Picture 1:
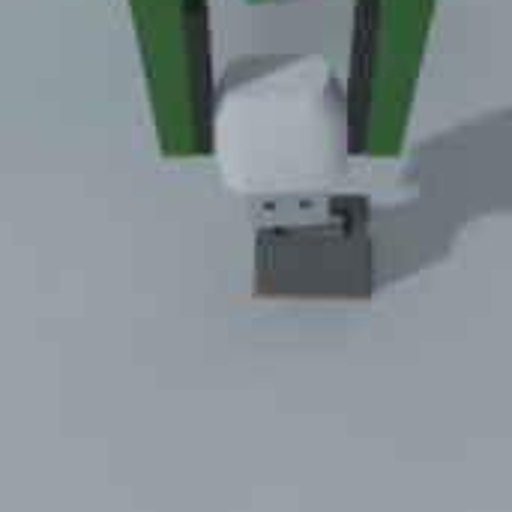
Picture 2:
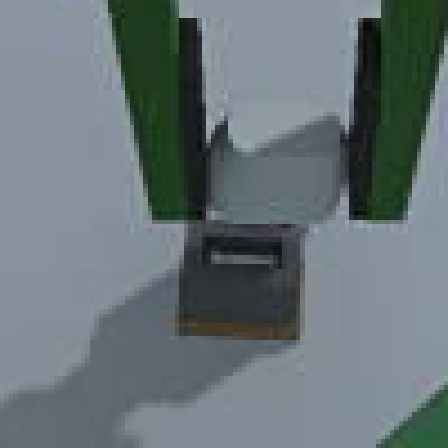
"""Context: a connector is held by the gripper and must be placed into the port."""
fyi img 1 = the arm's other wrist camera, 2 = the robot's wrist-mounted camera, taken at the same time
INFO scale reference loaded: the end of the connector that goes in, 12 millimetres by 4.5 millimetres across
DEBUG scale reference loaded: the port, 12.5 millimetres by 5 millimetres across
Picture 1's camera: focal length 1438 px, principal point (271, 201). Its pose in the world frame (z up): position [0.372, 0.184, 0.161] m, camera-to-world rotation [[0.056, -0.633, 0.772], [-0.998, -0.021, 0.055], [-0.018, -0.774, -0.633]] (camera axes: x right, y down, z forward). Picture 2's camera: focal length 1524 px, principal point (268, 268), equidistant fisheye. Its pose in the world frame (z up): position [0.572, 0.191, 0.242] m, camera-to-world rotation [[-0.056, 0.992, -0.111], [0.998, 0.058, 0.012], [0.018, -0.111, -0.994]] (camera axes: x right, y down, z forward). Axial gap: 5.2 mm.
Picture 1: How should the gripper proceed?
Swing the connector's rear end 2° right and 4° toward the camera, pivoting on its tip. Turn it 3° clockwise, as seen from its rear end. Move the connector 3.4 mm right and 1.8 mm away from the camera. Then guide it straight in.
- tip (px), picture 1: (290, 215)
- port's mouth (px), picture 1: (312, 221)
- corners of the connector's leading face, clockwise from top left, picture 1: (251, 204), (329, 201), (329, 225), (251, 228)
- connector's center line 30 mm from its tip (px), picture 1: (276, 86)
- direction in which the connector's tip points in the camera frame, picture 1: [0.07, 0.59, 0.80]
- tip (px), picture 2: (266, 225)
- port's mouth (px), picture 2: (243, 251)
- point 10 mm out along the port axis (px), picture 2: (244, 222)
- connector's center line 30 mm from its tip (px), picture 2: (283, 137)
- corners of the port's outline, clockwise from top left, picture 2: (202, 234), (285, 239), (283, 269), (200, 264)
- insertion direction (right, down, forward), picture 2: [-0.04, 0.42, 0.91]
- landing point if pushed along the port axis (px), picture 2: (265, 240)
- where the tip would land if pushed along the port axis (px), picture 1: (291, 232)
